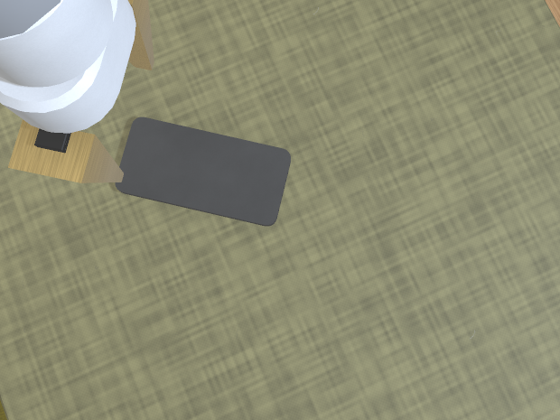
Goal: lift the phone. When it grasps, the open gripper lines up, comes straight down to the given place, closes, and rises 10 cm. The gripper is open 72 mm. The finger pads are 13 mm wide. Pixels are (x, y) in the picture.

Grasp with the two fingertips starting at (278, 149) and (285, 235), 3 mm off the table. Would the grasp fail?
Yes.
